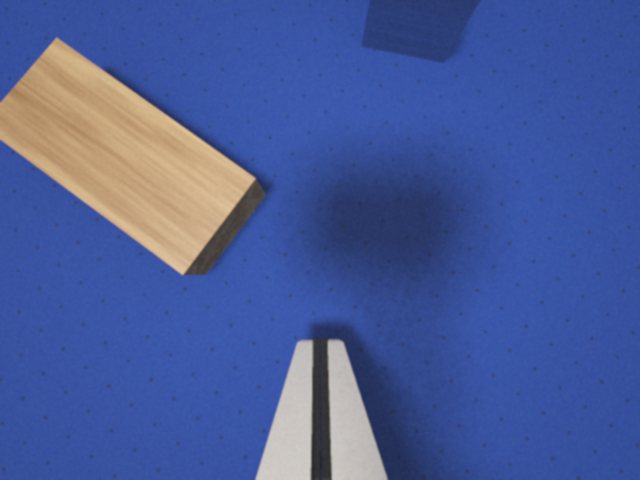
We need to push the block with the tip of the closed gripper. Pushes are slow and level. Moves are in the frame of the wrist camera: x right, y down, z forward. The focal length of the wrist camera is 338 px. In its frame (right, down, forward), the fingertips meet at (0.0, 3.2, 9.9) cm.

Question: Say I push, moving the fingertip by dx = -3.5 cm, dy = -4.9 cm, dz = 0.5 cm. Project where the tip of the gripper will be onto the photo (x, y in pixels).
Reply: (205, 185)

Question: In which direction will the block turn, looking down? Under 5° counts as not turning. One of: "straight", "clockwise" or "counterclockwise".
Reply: counterclockwise
